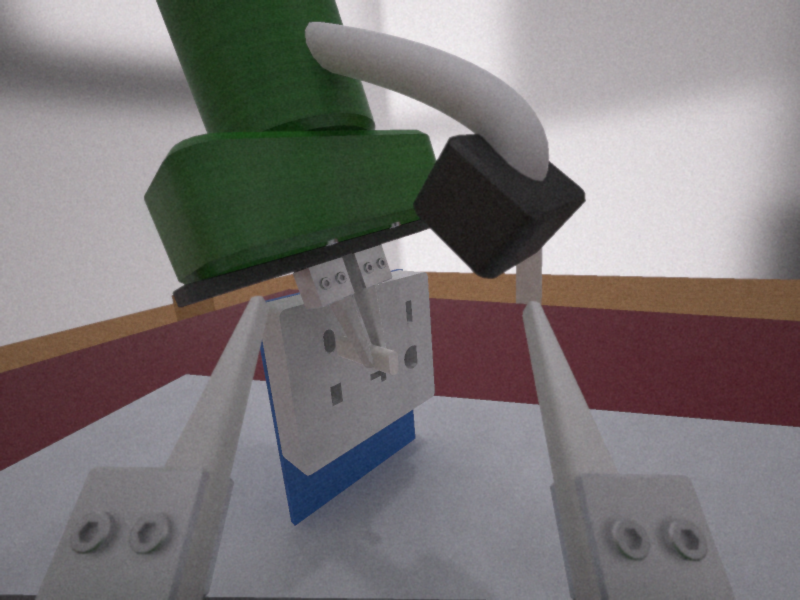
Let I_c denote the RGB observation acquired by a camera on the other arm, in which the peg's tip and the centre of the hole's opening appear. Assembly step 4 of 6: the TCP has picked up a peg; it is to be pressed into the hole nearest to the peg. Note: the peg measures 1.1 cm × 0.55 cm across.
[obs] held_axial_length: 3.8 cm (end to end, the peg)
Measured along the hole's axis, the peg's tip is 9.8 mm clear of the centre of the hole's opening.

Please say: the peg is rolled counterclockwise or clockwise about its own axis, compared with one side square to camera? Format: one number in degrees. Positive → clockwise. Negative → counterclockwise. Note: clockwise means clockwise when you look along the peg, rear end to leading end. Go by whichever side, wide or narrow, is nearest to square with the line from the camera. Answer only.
-32
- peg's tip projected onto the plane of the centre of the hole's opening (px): [329, 342]
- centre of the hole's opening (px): [329, 341]
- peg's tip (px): [340, 345]
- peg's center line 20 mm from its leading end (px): [366, 354]
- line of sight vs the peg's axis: 40 deg
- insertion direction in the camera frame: [-0.72, -0.11, 0.69]
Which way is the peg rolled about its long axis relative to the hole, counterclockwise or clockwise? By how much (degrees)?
0 deg
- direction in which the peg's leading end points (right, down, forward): [-0.72, -0.11, 0.69]
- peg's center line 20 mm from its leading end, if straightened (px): [366, 354]
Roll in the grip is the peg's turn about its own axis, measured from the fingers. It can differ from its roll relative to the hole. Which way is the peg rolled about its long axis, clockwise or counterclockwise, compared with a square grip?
clockwise
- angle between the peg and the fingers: 104 deg
